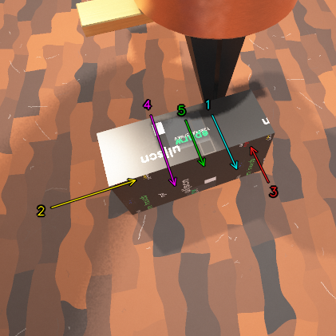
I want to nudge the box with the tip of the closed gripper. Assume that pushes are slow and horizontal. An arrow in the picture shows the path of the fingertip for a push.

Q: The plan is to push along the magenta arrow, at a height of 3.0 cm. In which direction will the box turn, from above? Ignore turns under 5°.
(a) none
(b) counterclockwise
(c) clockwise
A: b

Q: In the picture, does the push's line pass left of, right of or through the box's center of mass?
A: Left of it

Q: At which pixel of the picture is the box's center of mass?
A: (189, 154)

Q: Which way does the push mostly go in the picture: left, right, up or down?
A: down
